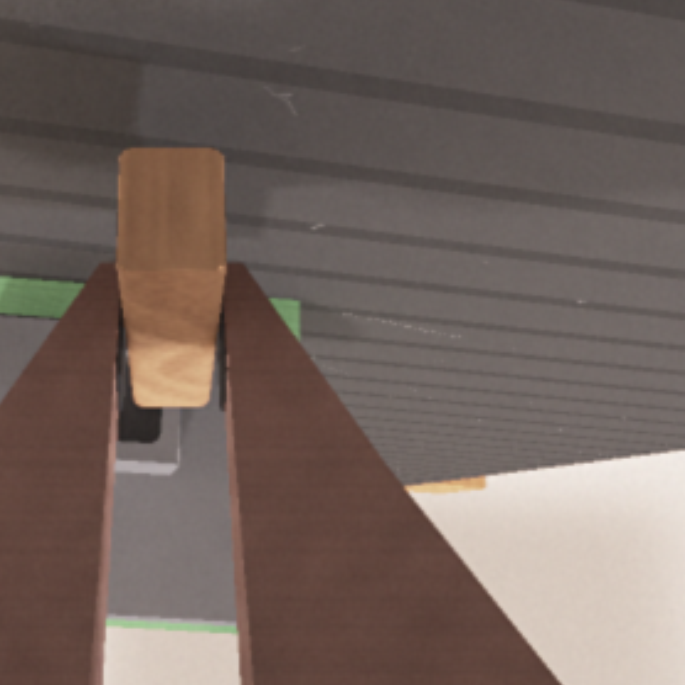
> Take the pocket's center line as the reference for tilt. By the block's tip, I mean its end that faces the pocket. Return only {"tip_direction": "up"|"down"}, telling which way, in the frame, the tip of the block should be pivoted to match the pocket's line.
{"tip_direction": "up"}
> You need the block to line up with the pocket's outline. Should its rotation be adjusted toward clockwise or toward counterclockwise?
It should be adjusted toward clockwise.
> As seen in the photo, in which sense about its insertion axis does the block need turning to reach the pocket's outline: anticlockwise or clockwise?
clockwise
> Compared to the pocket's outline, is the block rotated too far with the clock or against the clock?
against
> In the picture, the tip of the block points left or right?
right
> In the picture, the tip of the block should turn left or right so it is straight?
left
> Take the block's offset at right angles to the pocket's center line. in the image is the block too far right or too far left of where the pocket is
too far right
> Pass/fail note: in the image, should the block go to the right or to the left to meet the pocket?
To the left
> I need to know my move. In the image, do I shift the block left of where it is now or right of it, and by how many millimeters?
Left of it, 6.6 mm
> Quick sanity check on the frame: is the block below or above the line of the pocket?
Above
